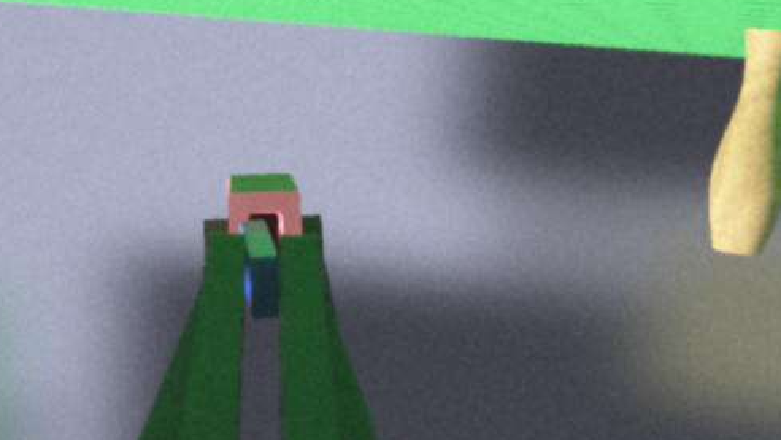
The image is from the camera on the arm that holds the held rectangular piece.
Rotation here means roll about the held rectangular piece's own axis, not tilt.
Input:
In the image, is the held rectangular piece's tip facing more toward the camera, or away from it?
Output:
Away
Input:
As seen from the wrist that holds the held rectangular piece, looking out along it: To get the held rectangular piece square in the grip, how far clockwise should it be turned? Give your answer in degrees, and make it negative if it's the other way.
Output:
4
